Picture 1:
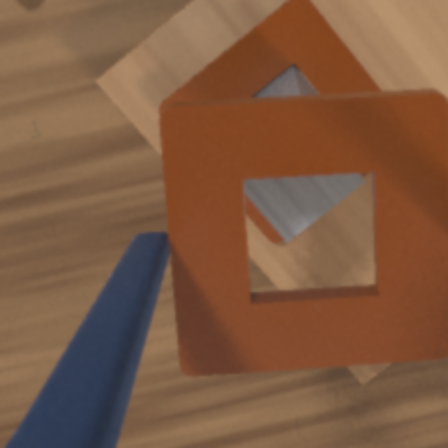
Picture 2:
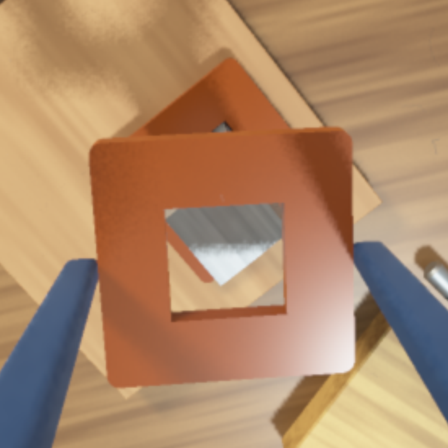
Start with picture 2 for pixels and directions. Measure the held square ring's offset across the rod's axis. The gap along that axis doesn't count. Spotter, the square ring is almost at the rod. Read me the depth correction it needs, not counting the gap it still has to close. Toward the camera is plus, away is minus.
-2.2 mm
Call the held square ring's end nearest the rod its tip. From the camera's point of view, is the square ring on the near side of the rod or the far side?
The near side.
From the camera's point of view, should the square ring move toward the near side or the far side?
Toward the far side.
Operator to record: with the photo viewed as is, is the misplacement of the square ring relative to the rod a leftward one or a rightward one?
Leftward
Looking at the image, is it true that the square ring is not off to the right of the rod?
Yes
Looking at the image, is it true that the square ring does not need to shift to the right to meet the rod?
No
